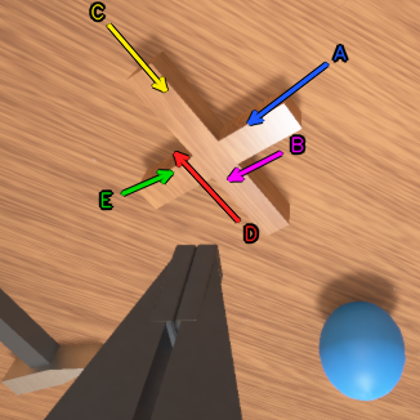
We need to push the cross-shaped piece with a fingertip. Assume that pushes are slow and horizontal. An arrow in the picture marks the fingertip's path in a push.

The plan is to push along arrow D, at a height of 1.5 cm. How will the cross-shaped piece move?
It slides, and turns clockwise by about 25° (seen from above).
